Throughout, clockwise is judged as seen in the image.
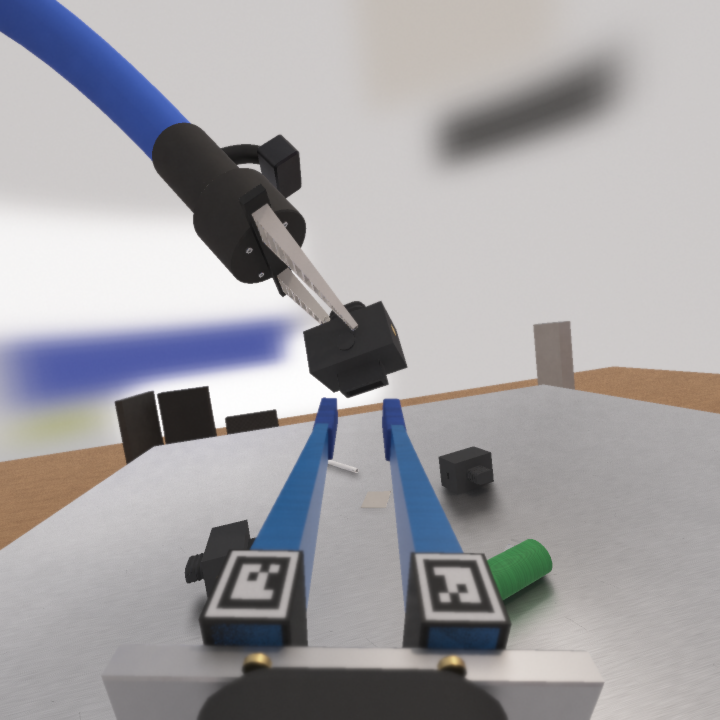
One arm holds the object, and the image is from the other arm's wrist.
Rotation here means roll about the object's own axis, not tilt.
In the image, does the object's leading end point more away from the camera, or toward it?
Toward

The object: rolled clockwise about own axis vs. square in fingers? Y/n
No

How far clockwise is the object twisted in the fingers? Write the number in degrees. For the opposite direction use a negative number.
-19
